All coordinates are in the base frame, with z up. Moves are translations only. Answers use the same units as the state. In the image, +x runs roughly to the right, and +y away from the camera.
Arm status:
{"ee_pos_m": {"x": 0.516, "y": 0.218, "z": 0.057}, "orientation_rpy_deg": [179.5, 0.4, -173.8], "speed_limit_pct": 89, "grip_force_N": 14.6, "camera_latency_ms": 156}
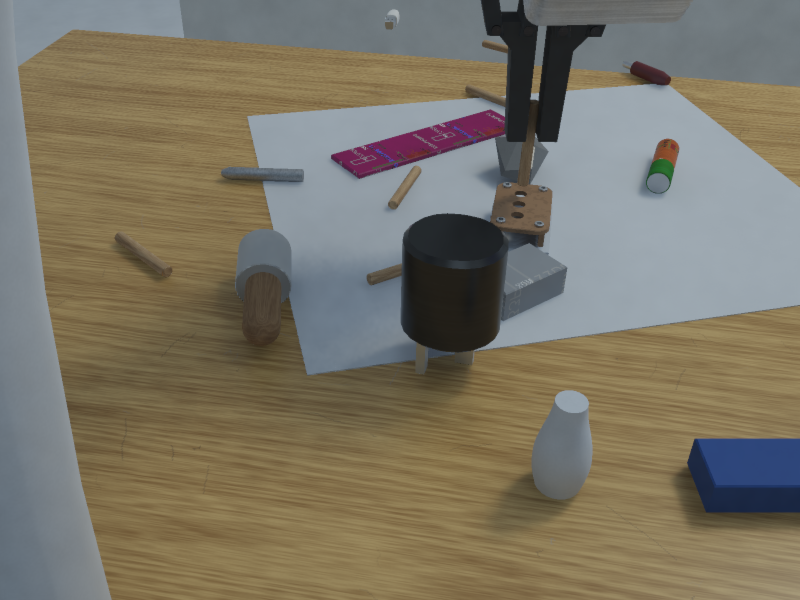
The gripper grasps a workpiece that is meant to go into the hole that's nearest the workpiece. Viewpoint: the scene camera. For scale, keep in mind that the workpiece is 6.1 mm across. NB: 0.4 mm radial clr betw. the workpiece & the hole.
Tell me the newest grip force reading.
14.6 N

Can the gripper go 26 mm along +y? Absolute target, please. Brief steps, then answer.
Now at {"x": 0.516, "y": 0.218, "z": 0.057}
Move by {"x": 0.000, "y": 0.026, "z": 0.000}
x: 0.516 + 0.000 = 0.516
y: 0.218 + 0.026 = 0.244
z: 0.057 + 0.000 = 0.057
=> {"x": 0.516, "y": 0.244, "z": 0.057}

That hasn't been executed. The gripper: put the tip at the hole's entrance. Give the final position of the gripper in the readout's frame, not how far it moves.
{"x": 0.516, "y": 0.220, "z": 0.050}
